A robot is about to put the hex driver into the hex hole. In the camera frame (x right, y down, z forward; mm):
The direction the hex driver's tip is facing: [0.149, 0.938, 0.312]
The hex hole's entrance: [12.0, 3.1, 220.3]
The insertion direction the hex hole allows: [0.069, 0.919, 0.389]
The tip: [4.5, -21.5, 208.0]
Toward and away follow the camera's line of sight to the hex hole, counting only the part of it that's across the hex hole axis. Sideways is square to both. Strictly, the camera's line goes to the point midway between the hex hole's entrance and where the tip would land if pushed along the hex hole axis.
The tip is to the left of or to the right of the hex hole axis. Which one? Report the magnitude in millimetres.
Left, 5.5 mm
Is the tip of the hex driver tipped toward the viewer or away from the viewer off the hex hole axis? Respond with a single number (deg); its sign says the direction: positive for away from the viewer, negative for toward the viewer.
-4
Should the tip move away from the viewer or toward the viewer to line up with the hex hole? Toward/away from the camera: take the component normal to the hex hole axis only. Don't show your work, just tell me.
Away
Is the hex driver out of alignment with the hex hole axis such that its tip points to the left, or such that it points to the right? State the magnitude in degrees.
Right, 5°
